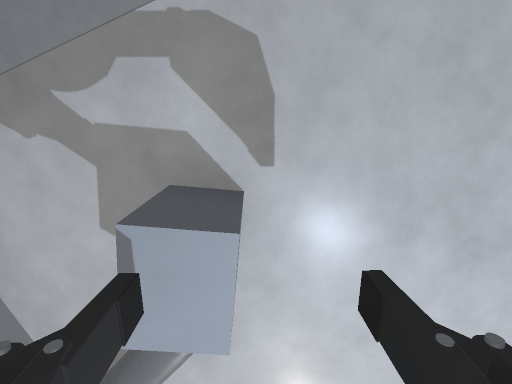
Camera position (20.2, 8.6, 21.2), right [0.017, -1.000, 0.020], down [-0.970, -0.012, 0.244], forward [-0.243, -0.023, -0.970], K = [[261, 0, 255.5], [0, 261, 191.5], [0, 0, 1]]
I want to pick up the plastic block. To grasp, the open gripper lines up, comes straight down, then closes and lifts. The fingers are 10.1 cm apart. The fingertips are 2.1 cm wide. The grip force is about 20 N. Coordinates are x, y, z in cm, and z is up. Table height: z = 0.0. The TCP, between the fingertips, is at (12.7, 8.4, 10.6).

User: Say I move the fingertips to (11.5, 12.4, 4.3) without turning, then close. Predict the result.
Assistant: It's held firmly, and lifts cleanly.

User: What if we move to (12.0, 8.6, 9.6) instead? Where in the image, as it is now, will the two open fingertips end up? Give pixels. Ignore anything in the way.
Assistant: (147, 293) and (347, 291)

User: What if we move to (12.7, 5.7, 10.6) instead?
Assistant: (201, 293) and (416, 290)

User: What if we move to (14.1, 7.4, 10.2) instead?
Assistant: (165, 261) and (382, 259)

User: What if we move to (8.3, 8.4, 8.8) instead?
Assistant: (161, 342) and (338, 339)
